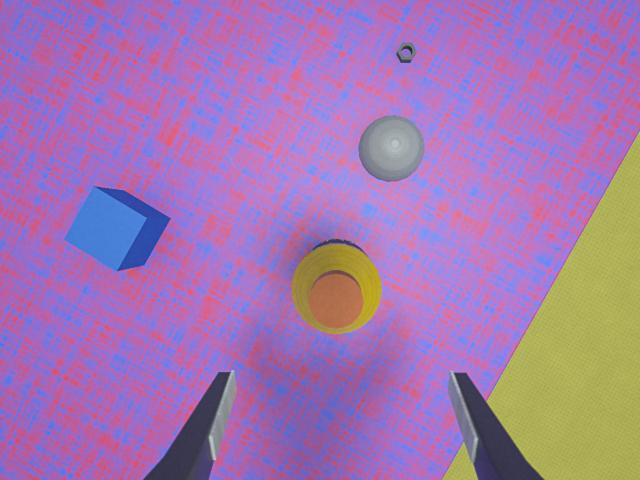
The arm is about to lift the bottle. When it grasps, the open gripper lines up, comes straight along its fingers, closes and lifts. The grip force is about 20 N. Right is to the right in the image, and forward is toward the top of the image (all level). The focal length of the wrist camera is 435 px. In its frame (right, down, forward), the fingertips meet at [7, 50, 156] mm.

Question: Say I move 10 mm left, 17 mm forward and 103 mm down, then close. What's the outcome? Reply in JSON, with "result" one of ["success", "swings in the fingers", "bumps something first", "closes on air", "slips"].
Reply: {"result": "success"}

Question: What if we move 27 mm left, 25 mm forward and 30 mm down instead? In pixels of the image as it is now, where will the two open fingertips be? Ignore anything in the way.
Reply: [190, 295] and [367, 294]
